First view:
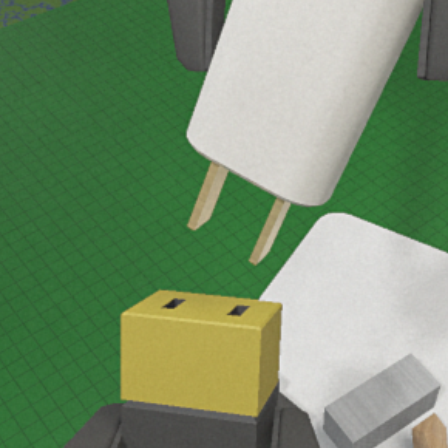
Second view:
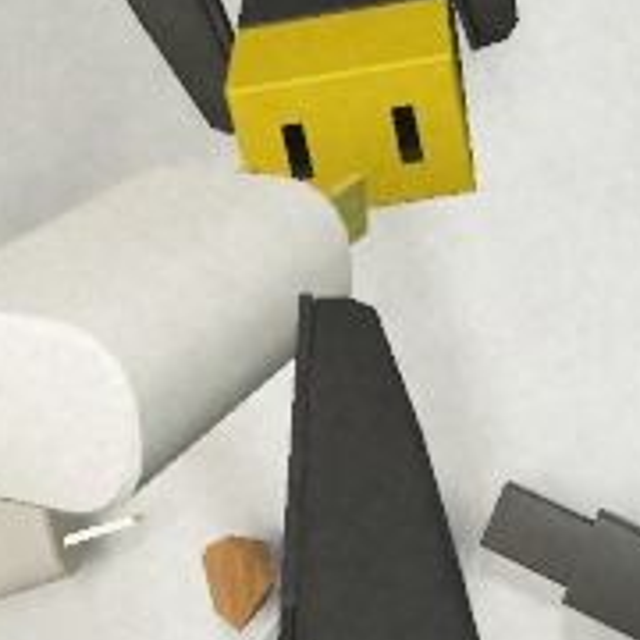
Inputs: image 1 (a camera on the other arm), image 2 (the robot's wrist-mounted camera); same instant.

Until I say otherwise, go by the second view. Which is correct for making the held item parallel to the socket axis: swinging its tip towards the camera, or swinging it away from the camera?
towards
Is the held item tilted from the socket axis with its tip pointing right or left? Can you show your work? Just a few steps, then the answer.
Tip at (308, 196)
50 mm back along its center line: (19, 392)
If it were straight, that would be at (285, 522)
The difference has a component of 274.6 px left
At about 12.72 px/mm, that's 274.6 / 12.72 = 21.6 mm
Its back end leans asin(21.6 / 50) = 26° that way, so its tip points right
Answer: right
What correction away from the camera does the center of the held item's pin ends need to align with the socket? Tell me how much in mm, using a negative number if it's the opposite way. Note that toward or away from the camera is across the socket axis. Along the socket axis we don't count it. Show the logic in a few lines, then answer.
The second view: tip at (308, 196), socket at (352, 143)
The first view: tip at (228, 240), socket at (206, 306)
Let g be the gap along the axis, d the offset away from the second view's camera, and s the offset to the right in the second view
s ≈ -4.6 mm
In the second view it looks 5.7 mm out along the axis: 0.48 g + 0.88 d + 0.02 s = 5.7
In the first view it looks 12.1 mm out along the axis: 0.96 g + 0.23 d + 0.14 s = 12.1
Solving: g = 13.5 mm, d = -0.8 mm
Answer: 0.8
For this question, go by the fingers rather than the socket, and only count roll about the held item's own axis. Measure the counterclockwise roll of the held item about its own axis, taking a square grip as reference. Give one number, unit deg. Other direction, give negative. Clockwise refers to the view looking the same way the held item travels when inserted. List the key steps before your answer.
Across its tip, its midline runs from (305, 168) to (310, 224)
Square in the fingers, that would run from (308, 168) to (307, 224)
So it's rolled about 6° counterclockwise
Answer: 6
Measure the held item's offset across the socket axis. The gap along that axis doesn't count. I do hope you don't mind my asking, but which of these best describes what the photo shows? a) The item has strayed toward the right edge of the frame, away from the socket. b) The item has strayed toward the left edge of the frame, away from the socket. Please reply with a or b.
b
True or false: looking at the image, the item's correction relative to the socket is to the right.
True
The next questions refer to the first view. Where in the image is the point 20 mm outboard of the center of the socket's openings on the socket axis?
(208, 201)
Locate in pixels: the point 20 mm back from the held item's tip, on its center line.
(268, 144)
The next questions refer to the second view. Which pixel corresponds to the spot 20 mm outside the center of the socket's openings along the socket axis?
(350, 236)
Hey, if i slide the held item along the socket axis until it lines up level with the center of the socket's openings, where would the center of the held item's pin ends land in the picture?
(312, 137)
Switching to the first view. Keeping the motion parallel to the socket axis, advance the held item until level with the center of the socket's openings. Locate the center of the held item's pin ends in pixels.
(225, 311)
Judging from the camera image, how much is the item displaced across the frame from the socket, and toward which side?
3.7 mm toward the right
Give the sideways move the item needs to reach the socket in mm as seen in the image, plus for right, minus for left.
-3.7 mm
